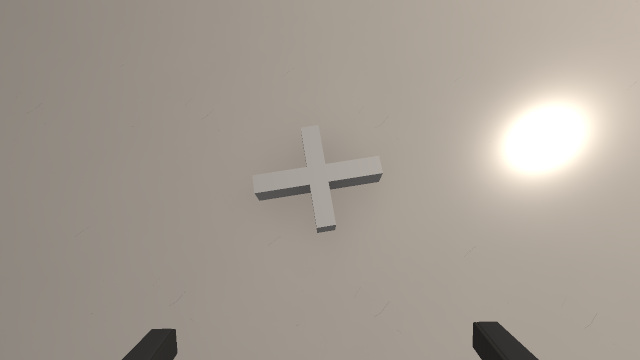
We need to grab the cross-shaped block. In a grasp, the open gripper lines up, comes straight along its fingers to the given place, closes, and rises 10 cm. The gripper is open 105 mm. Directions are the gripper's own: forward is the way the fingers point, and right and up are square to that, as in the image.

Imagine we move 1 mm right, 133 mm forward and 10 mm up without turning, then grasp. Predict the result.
The fingers miss it, and close on air.
